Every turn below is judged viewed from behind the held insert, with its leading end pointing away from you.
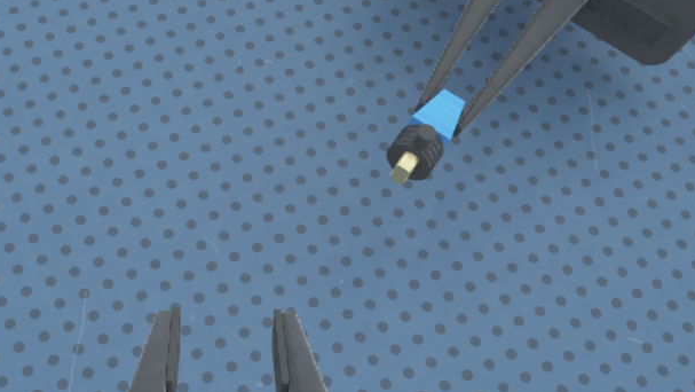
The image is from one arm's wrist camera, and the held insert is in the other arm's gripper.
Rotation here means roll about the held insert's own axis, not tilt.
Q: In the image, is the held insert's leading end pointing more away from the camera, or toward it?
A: toward
